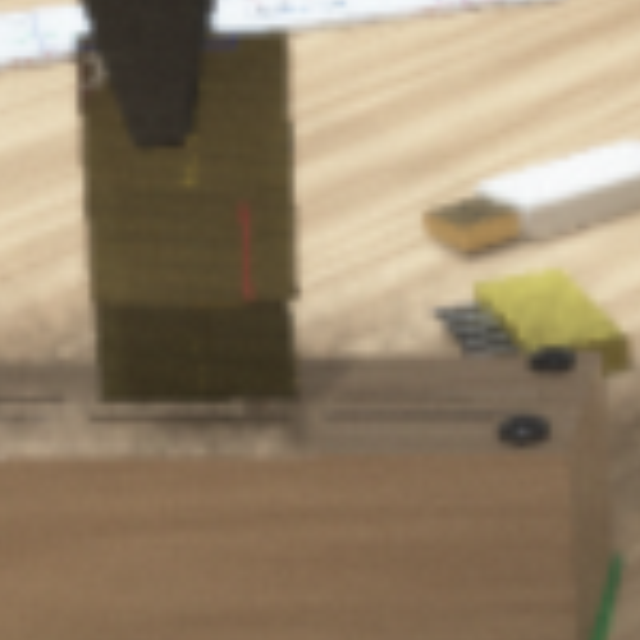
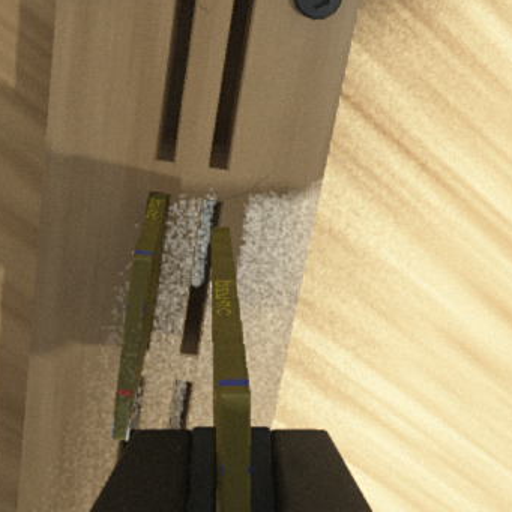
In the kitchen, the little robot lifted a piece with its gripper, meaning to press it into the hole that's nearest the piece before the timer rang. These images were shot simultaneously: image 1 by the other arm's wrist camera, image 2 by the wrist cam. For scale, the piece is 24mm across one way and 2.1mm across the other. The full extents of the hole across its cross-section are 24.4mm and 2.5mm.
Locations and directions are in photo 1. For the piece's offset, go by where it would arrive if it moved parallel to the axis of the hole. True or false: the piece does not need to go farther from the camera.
False
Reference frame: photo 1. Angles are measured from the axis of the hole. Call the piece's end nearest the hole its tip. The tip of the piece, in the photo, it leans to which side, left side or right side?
left
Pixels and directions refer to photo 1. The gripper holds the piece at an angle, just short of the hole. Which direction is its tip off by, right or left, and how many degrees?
Left, 2.0 degrees
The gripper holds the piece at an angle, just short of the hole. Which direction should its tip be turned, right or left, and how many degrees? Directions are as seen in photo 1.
Right, 2.0 degrees
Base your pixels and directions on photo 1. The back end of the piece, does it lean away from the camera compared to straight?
No
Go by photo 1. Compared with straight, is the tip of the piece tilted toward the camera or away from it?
The tip is tilted 2.9° away from the camera.
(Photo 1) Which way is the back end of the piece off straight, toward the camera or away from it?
Toward the camera, by 2.9°.
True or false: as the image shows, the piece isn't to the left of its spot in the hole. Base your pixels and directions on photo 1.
True
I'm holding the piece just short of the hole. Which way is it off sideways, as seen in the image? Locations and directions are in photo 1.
Right.
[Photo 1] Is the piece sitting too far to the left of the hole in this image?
No
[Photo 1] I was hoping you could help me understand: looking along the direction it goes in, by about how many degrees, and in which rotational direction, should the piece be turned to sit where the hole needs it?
8.8° clockwise
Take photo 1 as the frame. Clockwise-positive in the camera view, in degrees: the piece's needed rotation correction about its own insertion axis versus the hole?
8.8°
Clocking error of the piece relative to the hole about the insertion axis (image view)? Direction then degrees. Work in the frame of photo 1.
CCW 8.8 deg
